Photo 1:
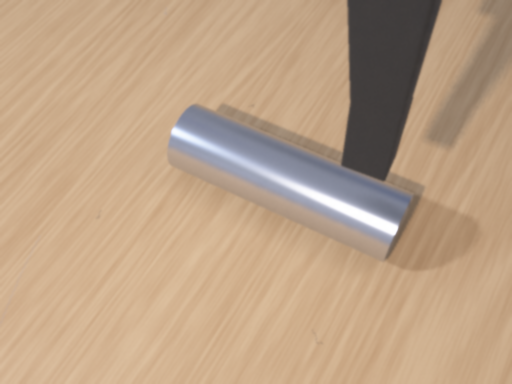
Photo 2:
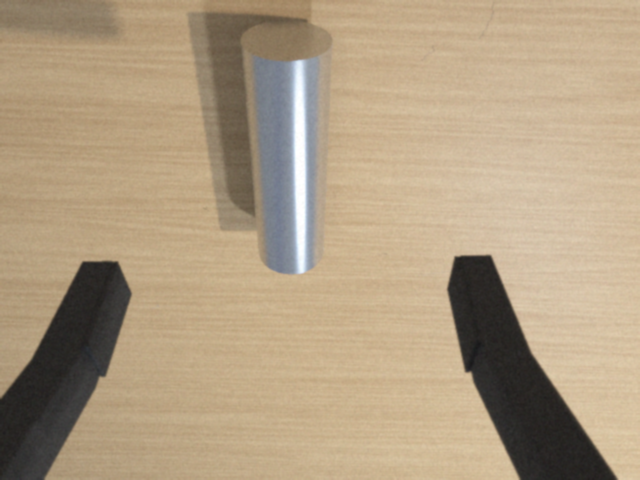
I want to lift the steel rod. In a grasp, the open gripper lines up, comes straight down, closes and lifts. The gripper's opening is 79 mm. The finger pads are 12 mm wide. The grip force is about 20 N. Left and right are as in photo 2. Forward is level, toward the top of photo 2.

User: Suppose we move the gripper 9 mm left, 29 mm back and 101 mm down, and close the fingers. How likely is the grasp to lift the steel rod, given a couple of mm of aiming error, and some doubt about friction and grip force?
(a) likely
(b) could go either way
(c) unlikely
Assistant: b
